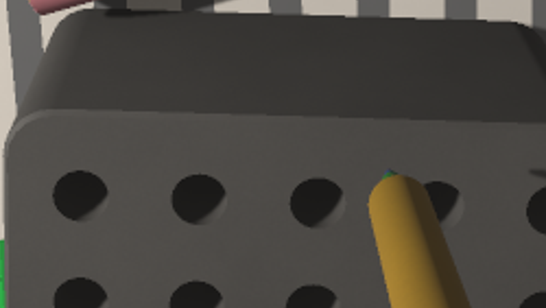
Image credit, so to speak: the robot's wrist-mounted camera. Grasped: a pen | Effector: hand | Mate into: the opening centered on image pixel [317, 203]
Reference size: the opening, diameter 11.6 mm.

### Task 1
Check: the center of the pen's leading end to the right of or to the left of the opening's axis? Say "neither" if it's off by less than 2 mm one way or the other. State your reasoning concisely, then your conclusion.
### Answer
Leading end at (389, 171), opening at (317, 203)
Gap along the axis ≈ 17.2 mm
Pushed straight in, it lands at (380, 133)
Its miss has a component of 72.8 px to the right
Scale that way ≈ 4.87 px/mm
Offset = 72.8 / 4.87 = 14.9 mm
So: Right
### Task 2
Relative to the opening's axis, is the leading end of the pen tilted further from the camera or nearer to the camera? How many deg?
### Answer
8° further
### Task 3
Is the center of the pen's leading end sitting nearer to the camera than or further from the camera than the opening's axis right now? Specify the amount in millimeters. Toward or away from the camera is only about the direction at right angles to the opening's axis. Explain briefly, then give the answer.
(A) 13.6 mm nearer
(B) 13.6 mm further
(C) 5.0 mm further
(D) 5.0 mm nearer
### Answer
Leading end at (389, 171), opening at (317, 203)
Gap along the axis ≈ 17.2 mm
Pushed straight in, it lands at (380, 133)
Its miss has a component of 60.7 px nearer to the camera
Scale that way ≈ 4.47 px/mm
Offset = 60.7 / 4.47 = 13.6 mm
So: A
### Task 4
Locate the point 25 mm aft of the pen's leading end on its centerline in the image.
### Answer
(403, 218)
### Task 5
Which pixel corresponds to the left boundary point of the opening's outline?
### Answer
(290, 207)
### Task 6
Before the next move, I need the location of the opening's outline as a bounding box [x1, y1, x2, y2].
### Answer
[289, 177, 345, 228]
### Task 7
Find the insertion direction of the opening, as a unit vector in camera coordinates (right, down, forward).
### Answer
[0.00, -0.24, 0.97]
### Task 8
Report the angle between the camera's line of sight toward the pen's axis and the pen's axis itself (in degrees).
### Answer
19
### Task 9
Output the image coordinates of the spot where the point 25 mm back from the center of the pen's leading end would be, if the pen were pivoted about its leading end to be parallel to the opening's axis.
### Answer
(403, 238)
